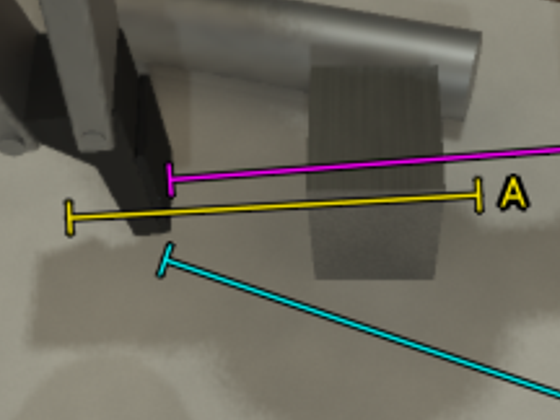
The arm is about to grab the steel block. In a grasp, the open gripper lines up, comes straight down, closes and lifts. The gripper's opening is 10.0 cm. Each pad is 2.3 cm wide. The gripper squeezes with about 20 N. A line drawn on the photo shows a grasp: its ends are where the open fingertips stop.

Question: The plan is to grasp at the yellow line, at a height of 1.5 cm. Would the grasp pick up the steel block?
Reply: Yes.
